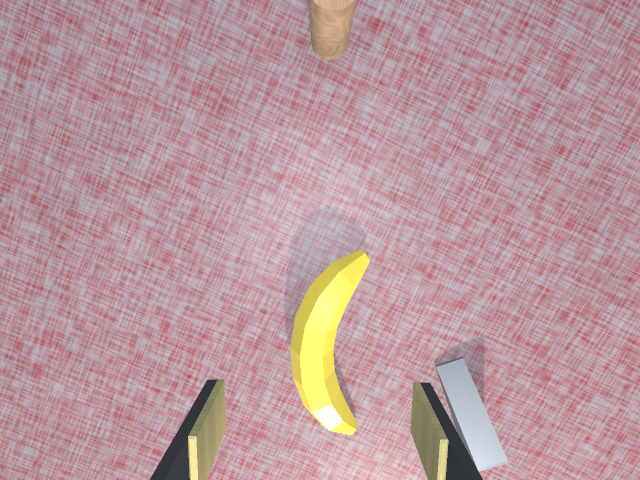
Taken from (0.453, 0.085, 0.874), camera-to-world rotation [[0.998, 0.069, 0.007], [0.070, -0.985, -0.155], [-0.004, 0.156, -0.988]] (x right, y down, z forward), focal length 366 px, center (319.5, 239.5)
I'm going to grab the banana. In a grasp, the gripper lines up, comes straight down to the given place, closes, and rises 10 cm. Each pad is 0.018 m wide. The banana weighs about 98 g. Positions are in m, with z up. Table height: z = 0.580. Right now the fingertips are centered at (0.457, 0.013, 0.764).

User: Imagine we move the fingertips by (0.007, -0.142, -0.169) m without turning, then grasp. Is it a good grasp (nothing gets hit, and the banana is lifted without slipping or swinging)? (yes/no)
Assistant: no

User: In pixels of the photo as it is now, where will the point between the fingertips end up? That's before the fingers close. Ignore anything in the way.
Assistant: (316, 439)

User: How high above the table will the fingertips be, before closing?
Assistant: 0.015 m

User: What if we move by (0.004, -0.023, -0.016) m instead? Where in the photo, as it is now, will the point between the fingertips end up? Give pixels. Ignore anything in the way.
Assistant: (324, 434)

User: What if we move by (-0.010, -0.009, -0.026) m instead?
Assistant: (291, 385)

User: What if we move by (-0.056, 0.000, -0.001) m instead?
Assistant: (147, 391)

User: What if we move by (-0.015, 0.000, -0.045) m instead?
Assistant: (285, 342)
